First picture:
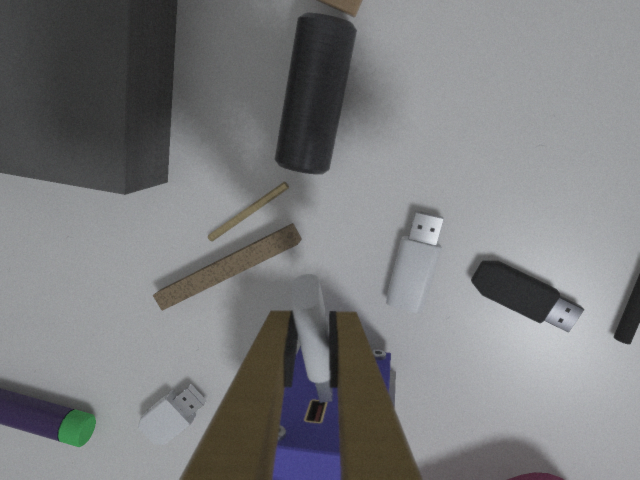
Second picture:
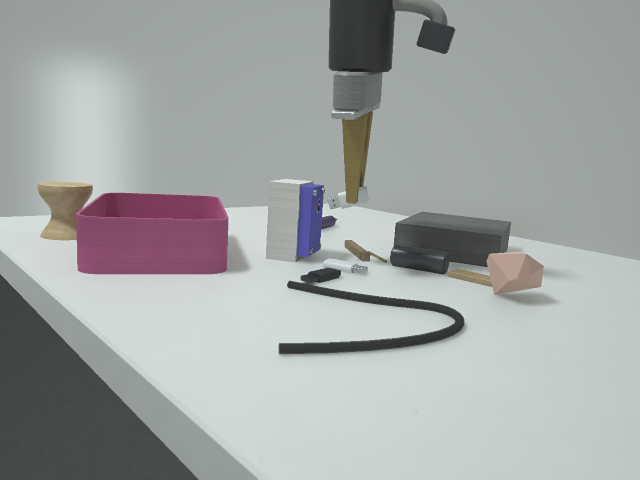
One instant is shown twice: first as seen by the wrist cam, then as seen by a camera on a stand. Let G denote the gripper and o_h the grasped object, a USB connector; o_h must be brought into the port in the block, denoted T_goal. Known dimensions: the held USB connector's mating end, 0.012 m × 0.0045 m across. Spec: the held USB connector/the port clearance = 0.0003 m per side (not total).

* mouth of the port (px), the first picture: (316, 411)
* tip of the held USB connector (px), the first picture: (325, 388)
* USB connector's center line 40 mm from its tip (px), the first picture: (306, 298)
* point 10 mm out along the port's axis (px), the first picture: (316, 386)
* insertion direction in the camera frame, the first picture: [-0.01, 0.97, 0.25]
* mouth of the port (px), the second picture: (318, 206)
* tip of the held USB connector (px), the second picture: (329, 203)
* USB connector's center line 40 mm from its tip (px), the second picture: (366, 194)
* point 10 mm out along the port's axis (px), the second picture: (327, 207)
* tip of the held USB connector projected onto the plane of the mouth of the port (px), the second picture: (318, 202)
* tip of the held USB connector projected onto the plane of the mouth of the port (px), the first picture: (325, 419)

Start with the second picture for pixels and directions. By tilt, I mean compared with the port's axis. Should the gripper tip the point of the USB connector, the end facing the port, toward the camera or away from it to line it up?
Away from it

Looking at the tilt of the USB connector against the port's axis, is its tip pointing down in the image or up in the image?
down

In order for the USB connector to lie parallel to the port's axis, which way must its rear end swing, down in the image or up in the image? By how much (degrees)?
down, 19.3°

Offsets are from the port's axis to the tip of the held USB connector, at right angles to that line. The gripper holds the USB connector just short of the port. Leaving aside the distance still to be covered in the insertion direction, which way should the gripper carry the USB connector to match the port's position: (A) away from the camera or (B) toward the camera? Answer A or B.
A

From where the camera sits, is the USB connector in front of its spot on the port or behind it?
in front

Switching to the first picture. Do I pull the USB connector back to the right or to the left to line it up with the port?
left

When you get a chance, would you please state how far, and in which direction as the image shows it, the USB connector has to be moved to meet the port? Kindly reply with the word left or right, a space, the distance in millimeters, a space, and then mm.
left 3.3 mm

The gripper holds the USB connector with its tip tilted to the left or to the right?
The tip is tilted to the right.
